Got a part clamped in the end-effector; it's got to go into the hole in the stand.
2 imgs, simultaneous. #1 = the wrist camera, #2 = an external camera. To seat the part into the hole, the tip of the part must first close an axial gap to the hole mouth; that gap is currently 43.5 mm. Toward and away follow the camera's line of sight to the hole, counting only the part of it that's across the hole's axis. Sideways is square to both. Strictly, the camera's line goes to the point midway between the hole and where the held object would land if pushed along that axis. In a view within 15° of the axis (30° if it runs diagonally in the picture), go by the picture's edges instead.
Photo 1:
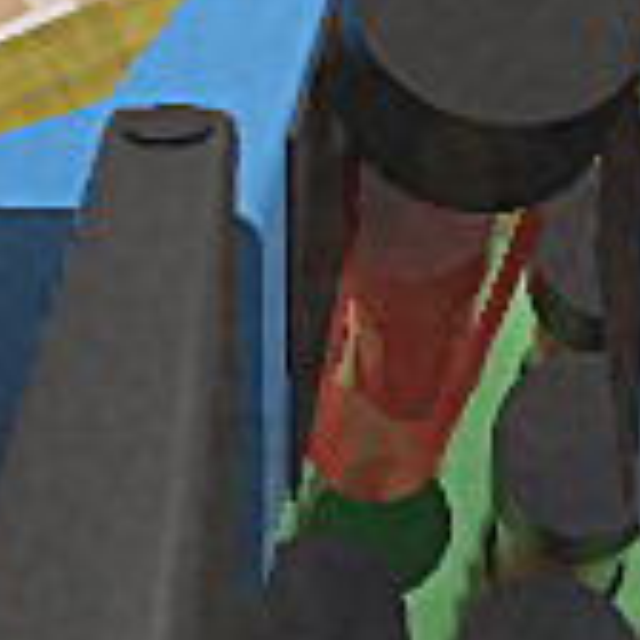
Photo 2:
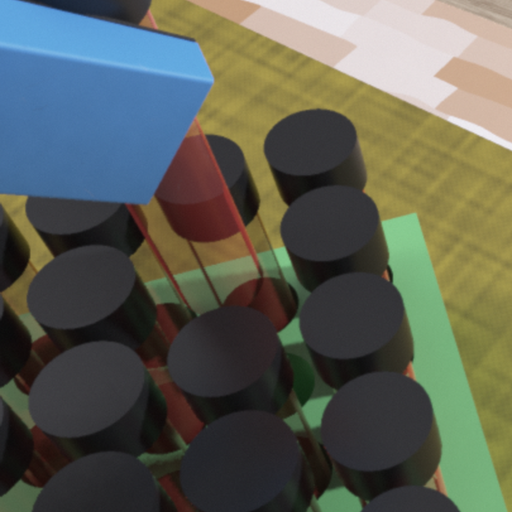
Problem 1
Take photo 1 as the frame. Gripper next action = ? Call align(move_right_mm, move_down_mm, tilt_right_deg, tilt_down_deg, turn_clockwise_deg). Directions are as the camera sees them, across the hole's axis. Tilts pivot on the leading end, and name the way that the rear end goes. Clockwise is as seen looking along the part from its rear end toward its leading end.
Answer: align(-0.9, 0.0, -7, 0, 0)
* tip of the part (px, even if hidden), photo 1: (375, 428)
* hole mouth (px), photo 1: (381, 525)
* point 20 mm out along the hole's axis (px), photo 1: (375, 485)
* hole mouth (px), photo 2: (273, 386)
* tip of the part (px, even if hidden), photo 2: (222, 283)
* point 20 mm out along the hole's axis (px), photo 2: (251, 341)
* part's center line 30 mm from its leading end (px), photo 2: (181, 203)
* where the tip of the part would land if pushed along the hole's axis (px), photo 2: (274, 389)
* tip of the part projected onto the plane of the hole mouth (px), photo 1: (387, 526)

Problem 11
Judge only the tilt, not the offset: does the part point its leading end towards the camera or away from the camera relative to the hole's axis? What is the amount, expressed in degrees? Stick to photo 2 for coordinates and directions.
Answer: away, 7 degrees

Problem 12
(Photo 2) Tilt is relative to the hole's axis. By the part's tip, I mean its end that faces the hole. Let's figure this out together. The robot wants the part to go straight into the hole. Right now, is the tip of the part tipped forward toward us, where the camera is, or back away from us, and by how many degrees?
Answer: Back away from us, 7 degrees.
